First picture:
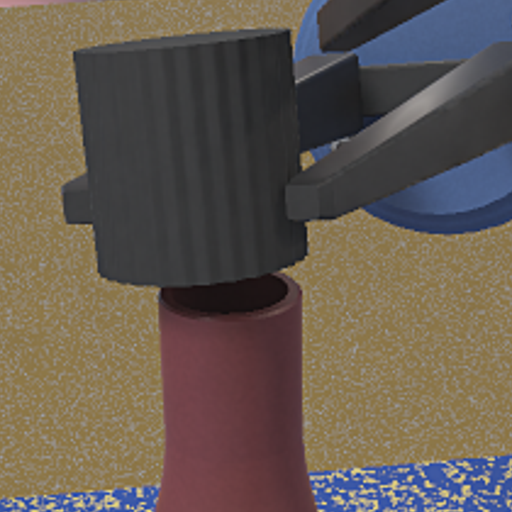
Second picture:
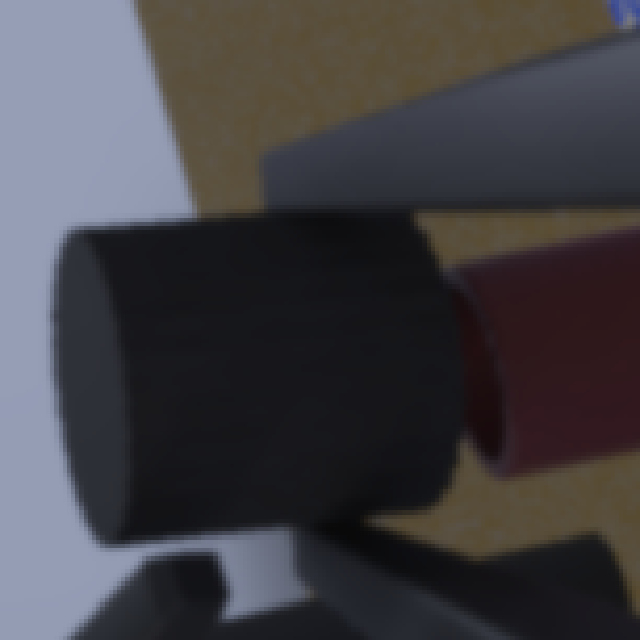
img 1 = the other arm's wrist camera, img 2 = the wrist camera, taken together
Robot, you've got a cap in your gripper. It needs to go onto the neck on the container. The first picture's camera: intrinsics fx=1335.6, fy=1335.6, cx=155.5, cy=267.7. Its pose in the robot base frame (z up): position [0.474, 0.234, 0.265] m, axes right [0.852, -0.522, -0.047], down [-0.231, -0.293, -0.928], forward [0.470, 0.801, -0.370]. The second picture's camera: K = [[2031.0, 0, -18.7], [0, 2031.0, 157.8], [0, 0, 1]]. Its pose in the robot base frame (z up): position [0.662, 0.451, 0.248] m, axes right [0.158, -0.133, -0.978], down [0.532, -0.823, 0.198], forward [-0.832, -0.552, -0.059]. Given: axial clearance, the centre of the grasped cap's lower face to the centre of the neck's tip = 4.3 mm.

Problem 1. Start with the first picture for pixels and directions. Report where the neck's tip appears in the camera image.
[229, 290]
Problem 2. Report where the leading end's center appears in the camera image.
[203, 260]
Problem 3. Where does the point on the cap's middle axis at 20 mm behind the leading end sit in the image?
[185, 80]
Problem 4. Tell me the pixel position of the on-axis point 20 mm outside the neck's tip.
[224, 118]
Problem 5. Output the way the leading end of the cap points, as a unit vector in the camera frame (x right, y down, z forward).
[0.10, 0.97, 0.22]
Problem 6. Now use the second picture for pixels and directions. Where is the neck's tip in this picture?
[471, 372]
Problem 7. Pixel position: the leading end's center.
[400, 355]
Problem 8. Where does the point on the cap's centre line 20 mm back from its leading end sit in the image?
[143, 381]
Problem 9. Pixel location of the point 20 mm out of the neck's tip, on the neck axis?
[209, 428]
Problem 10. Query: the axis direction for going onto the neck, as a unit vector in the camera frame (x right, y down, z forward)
[0.98, -0.20, 0.06]
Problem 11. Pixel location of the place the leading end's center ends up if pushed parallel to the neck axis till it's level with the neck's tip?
[456, 343]
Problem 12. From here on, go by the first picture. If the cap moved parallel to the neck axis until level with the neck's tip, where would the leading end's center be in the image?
[204, 296]
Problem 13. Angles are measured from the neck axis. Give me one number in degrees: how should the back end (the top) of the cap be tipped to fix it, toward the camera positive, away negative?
+9°
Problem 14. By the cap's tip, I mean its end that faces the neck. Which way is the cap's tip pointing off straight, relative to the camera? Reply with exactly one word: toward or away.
toward
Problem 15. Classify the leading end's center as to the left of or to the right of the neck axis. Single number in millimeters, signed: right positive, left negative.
-2.8
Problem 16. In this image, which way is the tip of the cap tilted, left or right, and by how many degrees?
Right, 3 degrees
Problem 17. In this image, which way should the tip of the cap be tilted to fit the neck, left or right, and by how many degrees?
Left, 3 degrees
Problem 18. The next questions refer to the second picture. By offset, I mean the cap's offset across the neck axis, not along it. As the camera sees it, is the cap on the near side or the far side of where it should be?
the far side
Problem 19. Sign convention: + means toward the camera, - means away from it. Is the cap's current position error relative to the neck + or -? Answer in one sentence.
The error is -.
